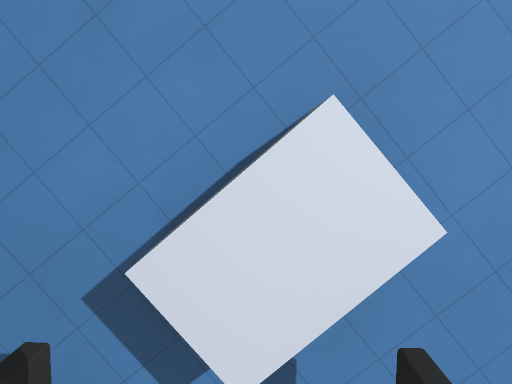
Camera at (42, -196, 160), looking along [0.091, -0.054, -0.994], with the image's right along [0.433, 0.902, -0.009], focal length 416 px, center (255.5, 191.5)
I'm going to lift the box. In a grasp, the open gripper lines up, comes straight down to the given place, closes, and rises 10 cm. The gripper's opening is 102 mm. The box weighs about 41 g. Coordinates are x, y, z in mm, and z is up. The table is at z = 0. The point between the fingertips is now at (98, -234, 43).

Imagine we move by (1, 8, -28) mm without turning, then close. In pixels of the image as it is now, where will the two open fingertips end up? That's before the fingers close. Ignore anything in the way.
(110, 323) and (391, 328)

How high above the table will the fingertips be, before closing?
15 mm

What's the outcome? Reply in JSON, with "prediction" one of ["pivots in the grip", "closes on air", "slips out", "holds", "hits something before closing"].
{"prediction": "slips out"}
